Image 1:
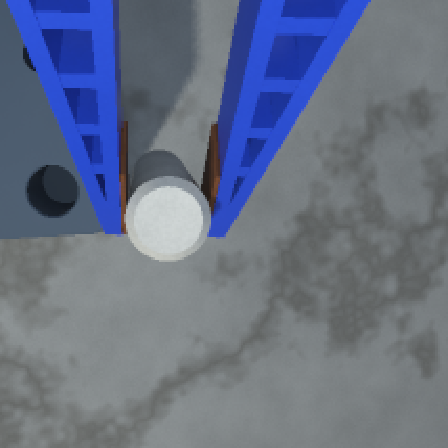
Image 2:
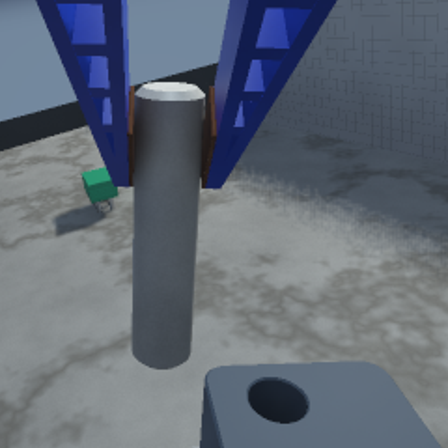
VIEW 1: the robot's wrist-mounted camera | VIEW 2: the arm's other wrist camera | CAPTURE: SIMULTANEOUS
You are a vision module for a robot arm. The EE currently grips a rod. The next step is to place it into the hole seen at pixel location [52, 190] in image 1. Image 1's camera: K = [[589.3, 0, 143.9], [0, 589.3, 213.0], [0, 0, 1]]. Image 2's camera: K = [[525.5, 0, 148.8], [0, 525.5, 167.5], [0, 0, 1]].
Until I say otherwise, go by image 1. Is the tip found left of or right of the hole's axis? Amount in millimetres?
Right, 41.4 mm

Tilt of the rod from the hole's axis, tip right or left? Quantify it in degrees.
0°

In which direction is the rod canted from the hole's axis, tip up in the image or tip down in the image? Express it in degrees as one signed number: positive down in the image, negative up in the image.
-1

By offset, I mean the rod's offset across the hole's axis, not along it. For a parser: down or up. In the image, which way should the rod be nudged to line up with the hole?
down
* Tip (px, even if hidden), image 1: (158, 175)
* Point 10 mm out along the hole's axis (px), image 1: (48, 194)
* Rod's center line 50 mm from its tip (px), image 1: (163, 196)
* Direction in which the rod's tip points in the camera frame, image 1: [0.00, -0.18, 0.98]
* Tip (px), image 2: (161, 353)
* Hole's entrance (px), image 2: (277, 398)
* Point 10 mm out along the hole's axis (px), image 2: (280, 375)
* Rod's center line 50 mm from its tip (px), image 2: (166, 205)
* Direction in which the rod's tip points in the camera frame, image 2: [-0.02, 0.95, 0.32]
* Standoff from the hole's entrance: 25.5 mm
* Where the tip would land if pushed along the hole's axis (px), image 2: (158, 417)
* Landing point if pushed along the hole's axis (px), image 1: (157, 169)

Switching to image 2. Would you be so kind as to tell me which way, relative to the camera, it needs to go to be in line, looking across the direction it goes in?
Away from the camera
